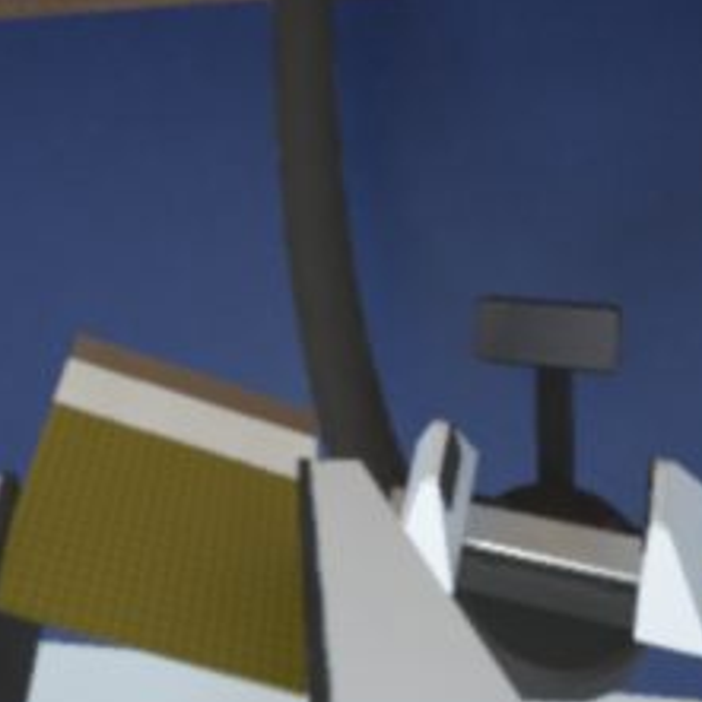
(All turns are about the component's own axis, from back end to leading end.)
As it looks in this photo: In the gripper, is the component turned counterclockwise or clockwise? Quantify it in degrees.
24 degrees clockwise
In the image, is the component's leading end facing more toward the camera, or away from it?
Away
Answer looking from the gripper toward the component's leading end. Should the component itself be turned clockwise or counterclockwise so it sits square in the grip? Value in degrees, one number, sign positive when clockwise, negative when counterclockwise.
-24
